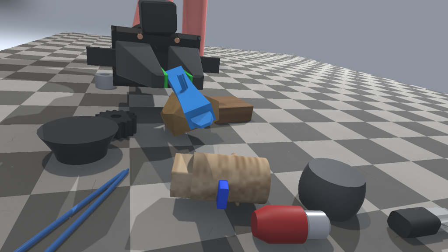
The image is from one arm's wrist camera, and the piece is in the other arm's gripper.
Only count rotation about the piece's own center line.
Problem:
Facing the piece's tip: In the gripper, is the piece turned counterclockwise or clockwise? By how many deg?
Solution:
Counterclockwise, 23.8°
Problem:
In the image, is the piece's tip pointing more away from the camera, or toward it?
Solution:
Toward
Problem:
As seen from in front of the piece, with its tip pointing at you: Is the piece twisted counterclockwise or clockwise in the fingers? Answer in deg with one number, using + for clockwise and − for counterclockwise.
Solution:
-23.8
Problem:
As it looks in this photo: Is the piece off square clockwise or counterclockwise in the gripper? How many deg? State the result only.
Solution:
Counterclockwise, 23.8°
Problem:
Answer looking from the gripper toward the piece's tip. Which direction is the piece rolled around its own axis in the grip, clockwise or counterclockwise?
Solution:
Clockwise
